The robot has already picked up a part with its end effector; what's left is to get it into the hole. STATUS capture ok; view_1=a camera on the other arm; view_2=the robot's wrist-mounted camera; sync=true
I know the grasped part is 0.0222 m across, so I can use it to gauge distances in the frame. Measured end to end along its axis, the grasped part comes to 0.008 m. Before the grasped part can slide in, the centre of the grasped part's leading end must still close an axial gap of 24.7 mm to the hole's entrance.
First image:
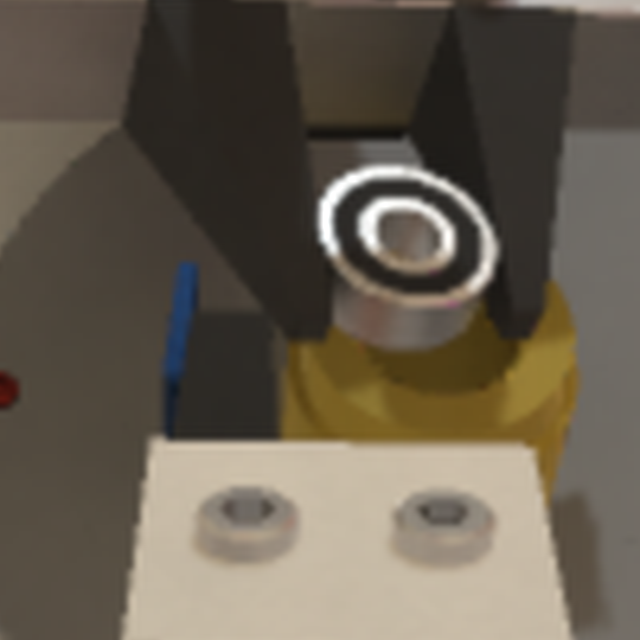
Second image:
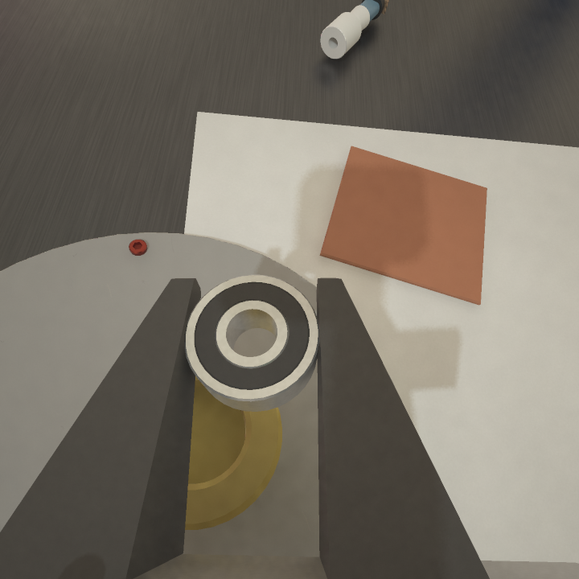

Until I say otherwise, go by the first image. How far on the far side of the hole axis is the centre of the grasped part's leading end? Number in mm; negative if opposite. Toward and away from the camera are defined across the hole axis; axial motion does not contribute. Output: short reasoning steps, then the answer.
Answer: Bottom at (391, 278), hole at (440, 323)
Gap along the axis ≈ 24.7 mm
Pushed straight in, it lands at (375, 399)
Its miss has a component of 84.6 px toward the camera
Scale that way ≈ 5.85 px/mm
Offset = 84.6 / 5.85 = 14.5 mm
Answer: -14.5
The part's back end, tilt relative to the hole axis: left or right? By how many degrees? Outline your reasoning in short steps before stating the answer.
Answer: Bottom at (391, 278)
10 mm back along its center line: (411, 224)
If it were straight, that would be at (398, 223)
The difference has a component of 13.2 px right
At about 8.46 px/mm, that's 13.2 / 8.46 = 1.6 mm
Its back end leans asin(1.6 / 10) = 9° that way, so its bottom points left
Answer: Right, 9°
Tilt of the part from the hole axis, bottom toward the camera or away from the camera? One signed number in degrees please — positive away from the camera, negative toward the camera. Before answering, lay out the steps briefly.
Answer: Bottom at (391, 278)
10 mm back along its center line: (411, 224)
If it were straight, that would be at (398, 223)
The difference has a component of 1.5 px away from the camera
At about 6.25 px/mm, that's 1.5 / 6.25 = 0.2 mm
Its back end leans asin(0.2 / 10) = 1° that way, so its bottom points toward the camera
Answer: -1
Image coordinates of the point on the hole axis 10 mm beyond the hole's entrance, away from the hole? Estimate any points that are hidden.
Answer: (448, 276)
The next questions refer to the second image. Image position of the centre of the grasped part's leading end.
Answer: (256, 349)
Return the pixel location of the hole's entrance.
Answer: (196, 428)
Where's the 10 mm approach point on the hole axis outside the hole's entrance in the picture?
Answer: (192, 422)
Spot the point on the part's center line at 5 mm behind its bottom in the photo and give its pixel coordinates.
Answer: (253, 339)
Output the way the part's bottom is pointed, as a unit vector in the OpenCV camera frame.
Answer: [0.03, 0.45, 0.89]
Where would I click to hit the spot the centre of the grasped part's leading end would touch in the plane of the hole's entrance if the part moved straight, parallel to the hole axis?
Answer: (250, 380)
